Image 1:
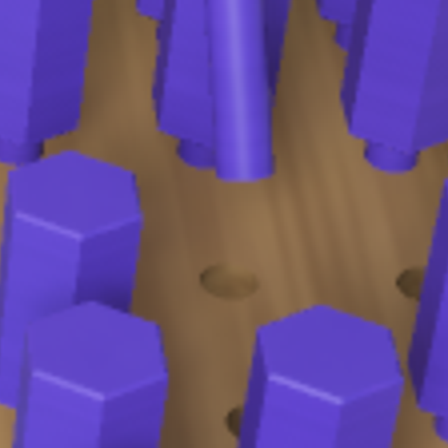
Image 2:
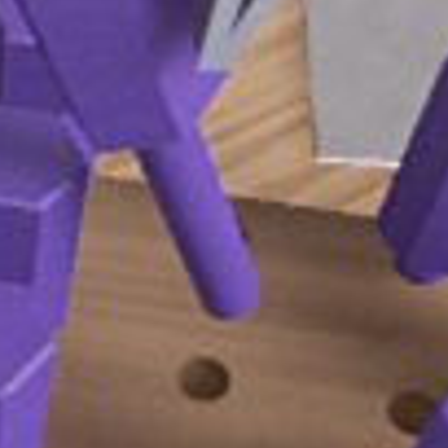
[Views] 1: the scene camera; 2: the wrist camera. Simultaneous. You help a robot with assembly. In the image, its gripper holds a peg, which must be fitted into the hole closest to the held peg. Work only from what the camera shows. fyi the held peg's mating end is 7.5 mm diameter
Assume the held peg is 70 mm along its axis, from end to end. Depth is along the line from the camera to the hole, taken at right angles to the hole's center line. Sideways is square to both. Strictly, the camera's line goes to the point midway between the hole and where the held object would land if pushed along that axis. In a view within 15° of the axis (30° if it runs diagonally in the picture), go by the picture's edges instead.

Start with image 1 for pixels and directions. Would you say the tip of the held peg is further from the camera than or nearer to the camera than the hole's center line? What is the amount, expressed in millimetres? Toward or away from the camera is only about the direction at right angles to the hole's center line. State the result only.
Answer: 0 mm
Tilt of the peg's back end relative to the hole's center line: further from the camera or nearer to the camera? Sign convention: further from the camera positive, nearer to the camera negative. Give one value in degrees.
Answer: 21.6
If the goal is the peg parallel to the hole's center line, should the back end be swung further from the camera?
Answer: No
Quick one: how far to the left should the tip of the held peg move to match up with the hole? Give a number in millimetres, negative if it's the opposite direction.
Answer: 0
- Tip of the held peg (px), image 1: (245, 173)
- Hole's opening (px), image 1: (228, 281)
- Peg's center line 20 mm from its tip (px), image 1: (235, 26)
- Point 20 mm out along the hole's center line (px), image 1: (247, 164)
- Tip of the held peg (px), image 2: (229, 295)
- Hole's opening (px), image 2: (203, 378)
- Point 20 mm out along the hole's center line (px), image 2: (233, 286)
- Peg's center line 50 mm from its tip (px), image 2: (116, 17)
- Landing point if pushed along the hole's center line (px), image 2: (202, 379)
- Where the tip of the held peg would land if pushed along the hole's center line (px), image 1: (228, 281)
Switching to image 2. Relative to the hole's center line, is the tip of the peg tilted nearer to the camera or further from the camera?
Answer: Further
